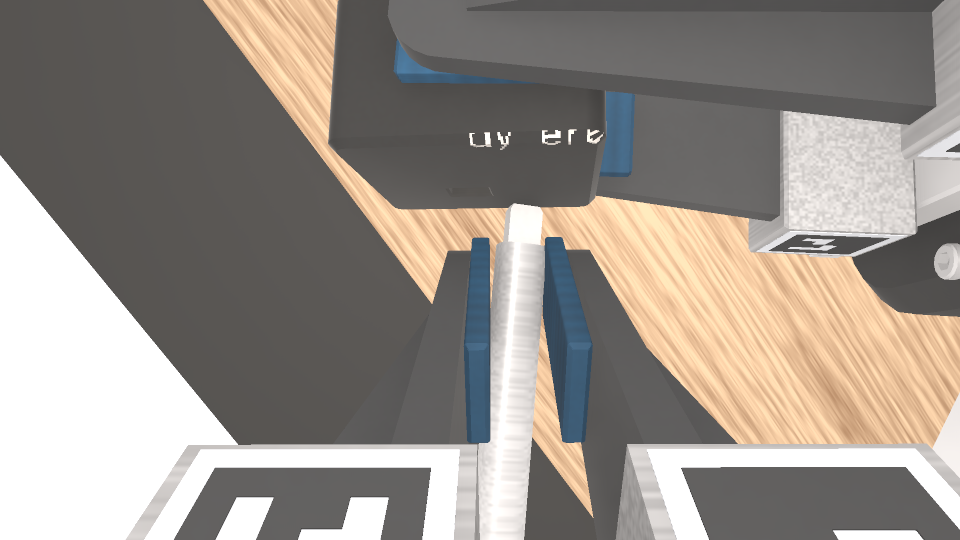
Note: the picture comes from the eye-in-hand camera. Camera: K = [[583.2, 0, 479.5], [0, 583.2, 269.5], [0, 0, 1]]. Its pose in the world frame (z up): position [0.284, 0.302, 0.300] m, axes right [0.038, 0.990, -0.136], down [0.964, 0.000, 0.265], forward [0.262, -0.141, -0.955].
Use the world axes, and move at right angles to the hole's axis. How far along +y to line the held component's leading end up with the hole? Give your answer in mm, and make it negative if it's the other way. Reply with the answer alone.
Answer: -7
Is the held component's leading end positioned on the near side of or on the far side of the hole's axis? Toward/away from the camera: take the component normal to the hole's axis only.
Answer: Far side
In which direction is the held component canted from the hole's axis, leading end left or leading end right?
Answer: Right
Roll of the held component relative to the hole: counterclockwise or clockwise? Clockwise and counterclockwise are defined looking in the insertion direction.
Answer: Clockwise
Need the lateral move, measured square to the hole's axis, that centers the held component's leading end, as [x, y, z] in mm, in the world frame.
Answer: [-2.7, -7.0, 5.9]
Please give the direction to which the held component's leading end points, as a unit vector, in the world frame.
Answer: [-0.92, 0.07, -0.38]
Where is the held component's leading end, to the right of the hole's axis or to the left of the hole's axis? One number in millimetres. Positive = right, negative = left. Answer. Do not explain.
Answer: 8
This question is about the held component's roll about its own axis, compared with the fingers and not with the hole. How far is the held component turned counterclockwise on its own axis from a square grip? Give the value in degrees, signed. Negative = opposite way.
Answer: -14
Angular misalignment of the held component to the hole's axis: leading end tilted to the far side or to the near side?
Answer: Near side
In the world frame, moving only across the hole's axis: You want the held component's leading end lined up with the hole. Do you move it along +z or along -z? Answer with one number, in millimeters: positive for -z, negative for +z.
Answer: -6
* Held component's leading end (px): x=524, y=206
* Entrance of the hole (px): x=469, y=192
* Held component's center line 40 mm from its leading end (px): x=500, y=494
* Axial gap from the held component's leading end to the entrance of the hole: 0 mm
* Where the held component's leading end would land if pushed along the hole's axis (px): x=524, y=204
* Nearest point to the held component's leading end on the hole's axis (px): x=469, y=194
